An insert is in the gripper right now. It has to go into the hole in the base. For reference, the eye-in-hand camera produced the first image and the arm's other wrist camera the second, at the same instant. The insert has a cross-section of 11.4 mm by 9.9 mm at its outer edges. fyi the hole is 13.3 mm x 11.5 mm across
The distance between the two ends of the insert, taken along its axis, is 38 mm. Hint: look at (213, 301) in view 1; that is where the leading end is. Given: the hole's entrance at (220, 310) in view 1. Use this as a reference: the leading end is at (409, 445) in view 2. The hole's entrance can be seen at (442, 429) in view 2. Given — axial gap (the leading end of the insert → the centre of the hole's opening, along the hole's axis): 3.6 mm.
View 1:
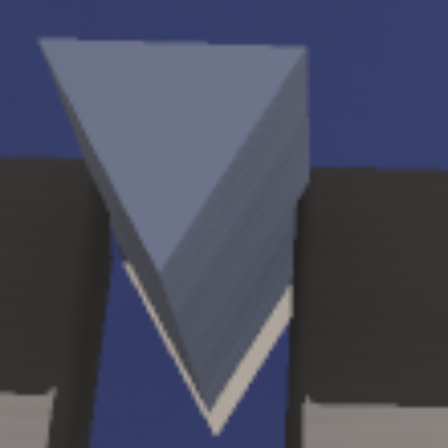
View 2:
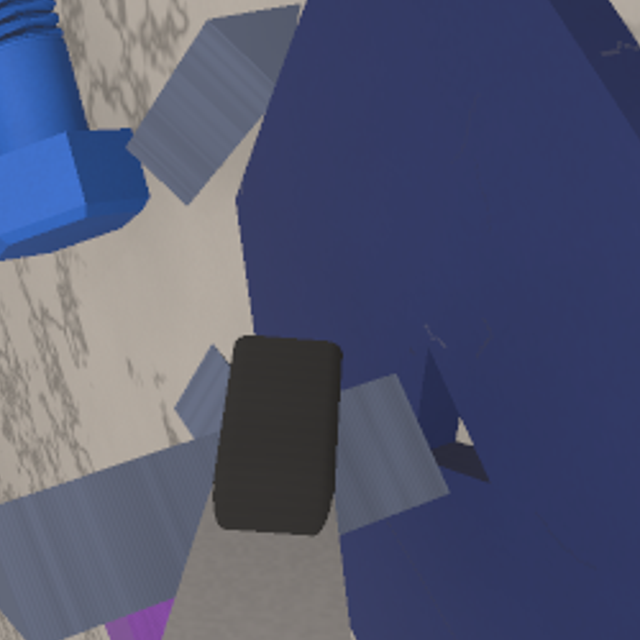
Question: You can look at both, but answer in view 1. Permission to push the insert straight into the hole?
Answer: Yes. It's lined up and straight, so guide it straight in.
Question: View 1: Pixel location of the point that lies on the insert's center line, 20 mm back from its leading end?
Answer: (192, 219)
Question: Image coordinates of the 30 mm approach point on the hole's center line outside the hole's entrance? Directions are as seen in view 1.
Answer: (190, 182)
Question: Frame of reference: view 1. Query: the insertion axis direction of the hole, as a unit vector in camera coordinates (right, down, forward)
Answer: [-0.13, 0.27, 0.95]
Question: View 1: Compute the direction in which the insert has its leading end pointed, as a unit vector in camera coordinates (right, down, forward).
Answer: [-0.13, 0.27, 0.95]
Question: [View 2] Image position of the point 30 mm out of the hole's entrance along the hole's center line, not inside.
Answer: (131, 539)
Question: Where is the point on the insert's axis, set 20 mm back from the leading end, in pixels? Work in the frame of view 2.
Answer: (203, 518)
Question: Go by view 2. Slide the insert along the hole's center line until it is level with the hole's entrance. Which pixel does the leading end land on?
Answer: (443, 432)
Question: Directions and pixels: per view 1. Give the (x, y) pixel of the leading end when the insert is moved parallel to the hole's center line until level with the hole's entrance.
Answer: (216, 314)
